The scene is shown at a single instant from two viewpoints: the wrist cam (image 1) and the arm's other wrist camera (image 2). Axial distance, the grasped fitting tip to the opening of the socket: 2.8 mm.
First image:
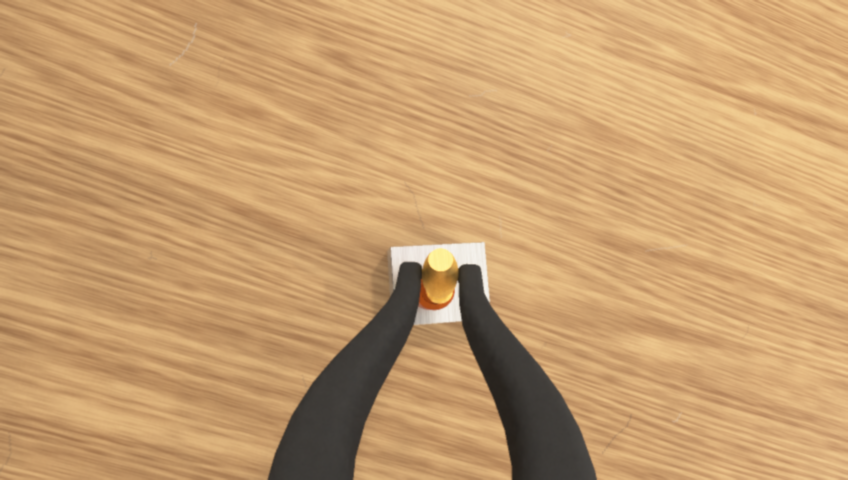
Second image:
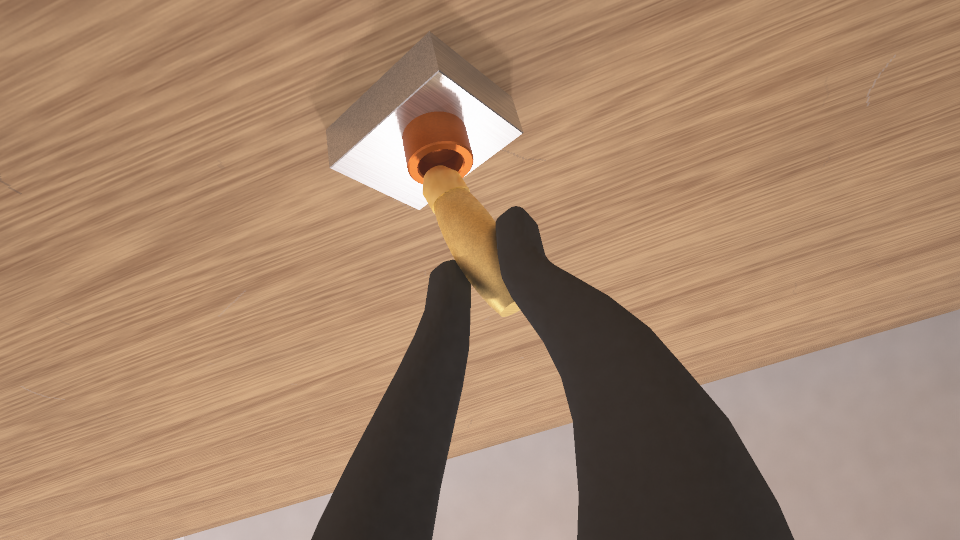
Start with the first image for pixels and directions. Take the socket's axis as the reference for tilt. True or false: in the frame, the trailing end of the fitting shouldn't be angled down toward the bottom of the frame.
False

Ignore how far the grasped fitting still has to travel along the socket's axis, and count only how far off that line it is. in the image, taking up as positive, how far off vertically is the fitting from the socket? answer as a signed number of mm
-1.6 mm

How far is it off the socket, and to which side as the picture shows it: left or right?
1.3 mm to the right

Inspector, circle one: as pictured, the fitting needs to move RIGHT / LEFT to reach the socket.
Left
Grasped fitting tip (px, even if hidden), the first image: [439, 292]
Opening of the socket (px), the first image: [434, 288]
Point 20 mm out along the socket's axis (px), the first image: [445, 286]
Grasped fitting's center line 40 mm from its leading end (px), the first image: [440, 260]
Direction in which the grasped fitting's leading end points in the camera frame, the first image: [0.02, 0.36, 0.93]
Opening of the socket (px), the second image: [441, 165]
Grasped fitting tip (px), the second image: [435, 174]
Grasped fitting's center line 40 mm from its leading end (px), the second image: [514, 304]
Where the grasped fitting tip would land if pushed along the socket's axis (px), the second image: [433, 165]
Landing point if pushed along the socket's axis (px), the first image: [438, 292]
